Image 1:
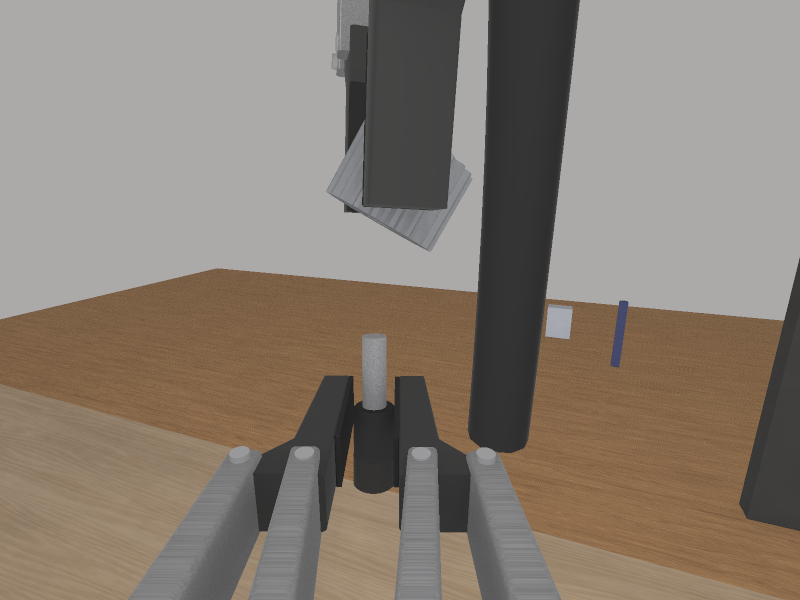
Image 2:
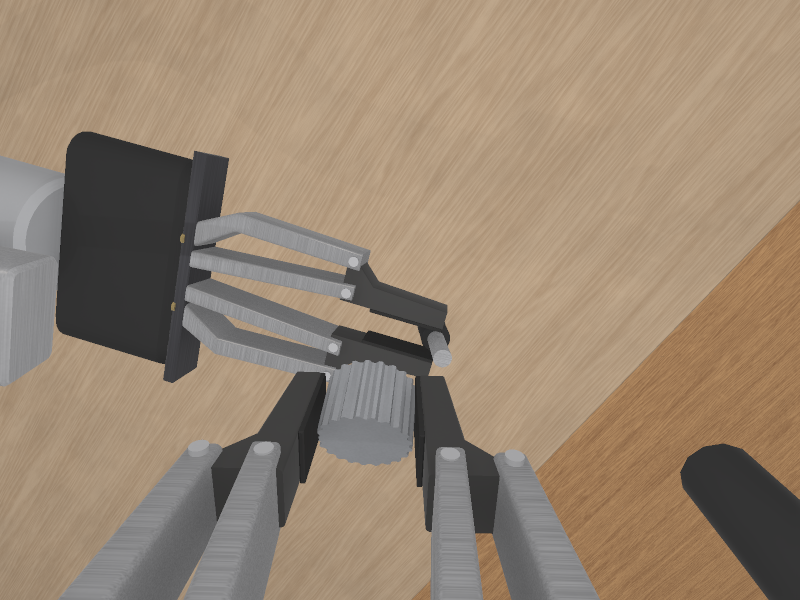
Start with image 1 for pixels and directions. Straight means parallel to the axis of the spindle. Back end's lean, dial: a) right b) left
a

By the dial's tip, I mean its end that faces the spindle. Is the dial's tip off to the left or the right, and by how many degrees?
The left, 29.3°

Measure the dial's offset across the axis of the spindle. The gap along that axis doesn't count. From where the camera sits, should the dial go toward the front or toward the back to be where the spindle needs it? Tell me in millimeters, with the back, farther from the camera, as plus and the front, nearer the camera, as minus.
+29.7 mm

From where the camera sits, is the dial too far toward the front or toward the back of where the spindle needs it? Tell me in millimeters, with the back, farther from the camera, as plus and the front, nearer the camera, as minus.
-29.7 mm

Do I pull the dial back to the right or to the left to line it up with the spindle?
left

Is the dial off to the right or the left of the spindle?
It's off to the right.
